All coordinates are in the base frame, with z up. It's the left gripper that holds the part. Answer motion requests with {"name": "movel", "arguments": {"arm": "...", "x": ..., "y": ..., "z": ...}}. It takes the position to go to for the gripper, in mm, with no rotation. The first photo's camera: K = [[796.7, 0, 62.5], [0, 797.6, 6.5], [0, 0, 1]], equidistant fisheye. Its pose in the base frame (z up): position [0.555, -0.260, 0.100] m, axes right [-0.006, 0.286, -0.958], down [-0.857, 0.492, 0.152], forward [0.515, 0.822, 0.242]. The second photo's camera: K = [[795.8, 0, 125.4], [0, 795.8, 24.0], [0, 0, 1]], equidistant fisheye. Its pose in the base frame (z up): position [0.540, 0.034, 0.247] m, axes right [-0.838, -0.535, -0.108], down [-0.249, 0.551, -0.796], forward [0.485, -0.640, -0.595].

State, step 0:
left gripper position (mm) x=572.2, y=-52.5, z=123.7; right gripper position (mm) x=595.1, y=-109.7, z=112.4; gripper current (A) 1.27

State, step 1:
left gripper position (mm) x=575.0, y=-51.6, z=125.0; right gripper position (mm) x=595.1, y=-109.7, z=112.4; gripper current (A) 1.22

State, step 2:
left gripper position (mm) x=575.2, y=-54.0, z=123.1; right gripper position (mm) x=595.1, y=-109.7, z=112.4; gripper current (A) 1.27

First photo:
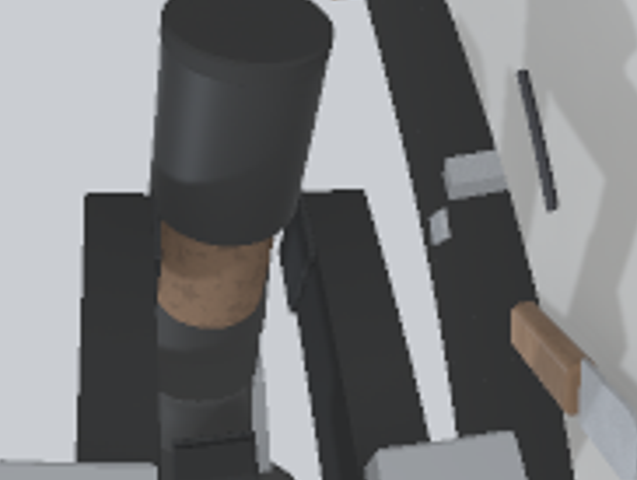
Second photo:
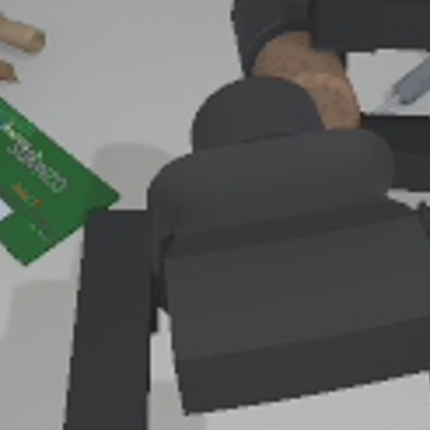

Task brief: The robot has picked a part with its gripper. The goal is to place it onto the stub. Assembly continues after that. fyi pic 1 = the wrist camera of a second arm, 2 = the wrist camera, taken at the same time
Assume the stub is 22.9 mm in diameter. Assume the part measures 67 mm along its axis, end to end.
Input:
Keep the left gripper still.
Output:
{"name": "movel", "arguments": {"arm": "left", "x": 575.2, "y": -54.0, "z": 123.1}}
